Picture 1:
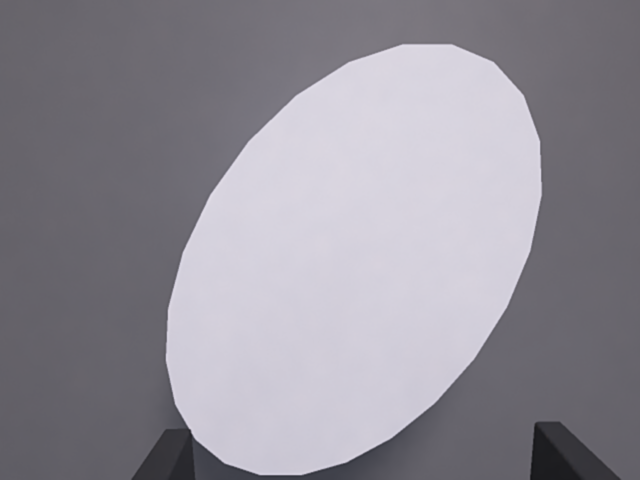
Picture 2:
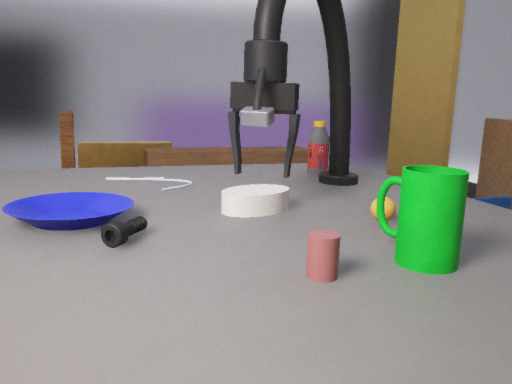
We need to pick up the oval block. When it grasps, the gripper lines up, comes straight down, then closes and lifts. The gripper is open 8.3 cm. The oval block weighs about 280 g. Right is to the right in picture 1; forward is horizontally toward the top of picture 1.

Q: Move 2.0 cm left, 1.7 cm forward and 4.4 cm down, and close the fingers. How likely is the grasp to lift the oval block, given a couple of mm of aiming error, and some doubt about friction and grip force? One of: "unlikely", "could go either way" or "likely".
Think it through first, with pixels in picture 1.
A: Open fingertips: (170, 332) and (413, 327)
Their height above the table: 1.0 cm
Way in: a finger hits the oval block at (432, 396).
Answer: unlikely

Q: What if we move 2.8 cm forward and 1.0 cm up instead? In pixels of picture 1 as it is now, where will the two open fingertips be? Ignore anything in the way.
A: (172, 386) and (568, 378)
